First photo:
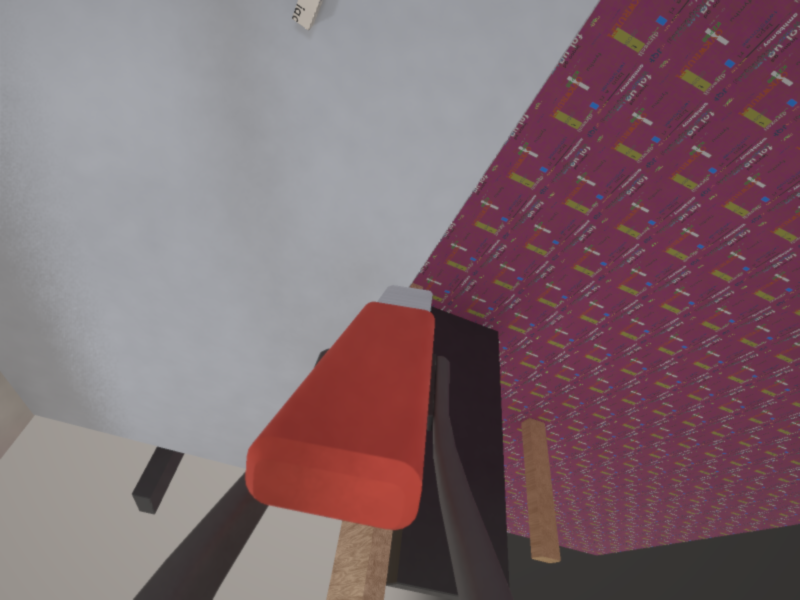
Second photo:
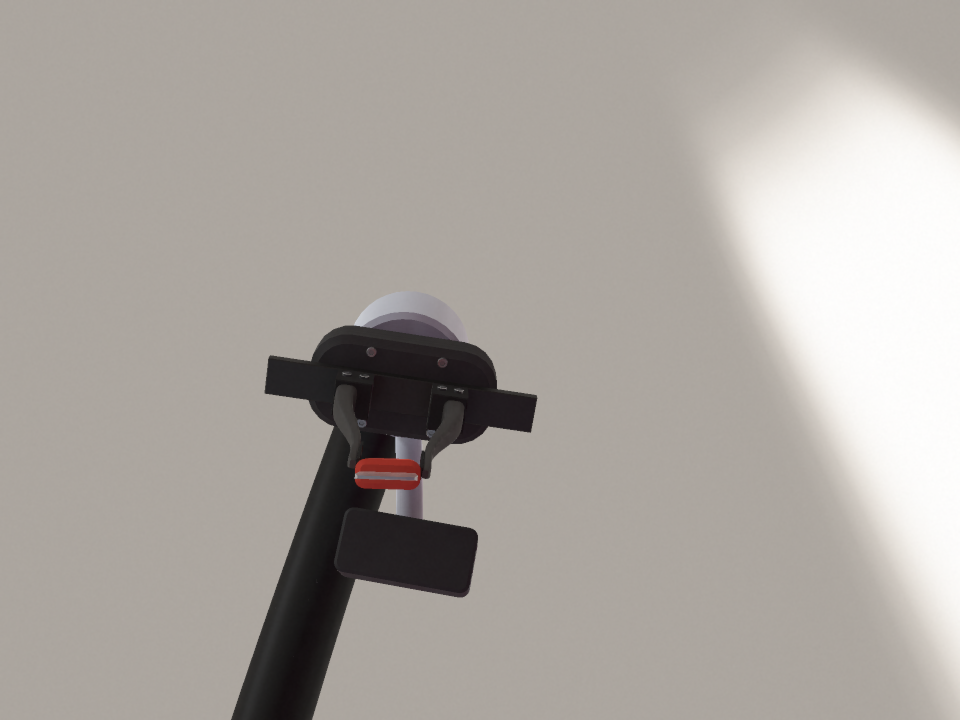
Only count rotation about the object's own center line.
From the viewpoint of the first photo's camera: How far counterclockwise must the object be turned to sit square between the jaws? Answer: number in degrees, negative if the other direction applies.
6
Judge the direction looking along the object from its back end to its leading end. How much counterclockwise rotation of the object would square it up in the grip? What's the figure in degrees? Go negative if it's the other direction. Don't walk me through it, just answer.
6
